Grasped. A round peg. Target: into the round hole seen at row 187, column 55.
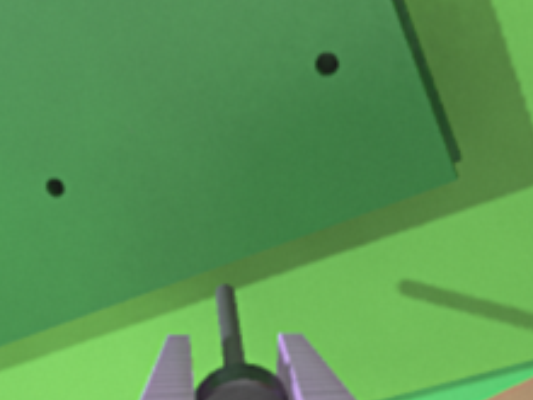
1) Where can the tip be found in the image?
(224, 292)
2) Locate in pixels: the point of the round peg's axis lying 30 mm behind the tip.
(235, 370)
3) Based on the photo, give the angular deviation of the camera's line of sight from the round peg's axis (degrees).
27 degrees
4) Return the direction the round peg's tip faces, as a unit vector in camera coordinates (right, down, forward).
[0.00, -0.56, 0.83]
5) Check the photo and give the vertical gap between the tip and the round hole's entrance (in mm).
13 mm
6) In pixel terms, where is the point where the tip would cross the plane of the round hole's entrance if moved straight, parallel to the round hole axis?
(240, 267)
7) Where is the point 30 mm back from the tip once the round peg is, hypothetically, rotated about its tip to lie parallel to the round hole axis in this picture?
(181, 365)
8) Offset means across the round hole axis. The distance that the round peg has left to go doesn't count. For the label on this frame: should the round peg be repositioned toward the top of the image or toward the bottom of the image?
Top
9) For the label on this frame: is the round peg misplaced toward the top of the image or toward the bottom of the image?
Bottom
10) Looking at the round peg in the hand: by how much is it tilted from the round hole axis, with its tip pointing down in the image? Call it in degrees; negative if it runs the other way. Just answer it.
0
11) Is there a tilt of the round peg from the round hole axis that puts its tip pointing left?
yes
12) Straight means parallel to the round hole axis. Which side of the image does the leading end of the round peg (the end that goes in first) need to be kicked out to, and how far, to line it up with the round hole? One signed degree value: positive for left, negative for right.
-18°
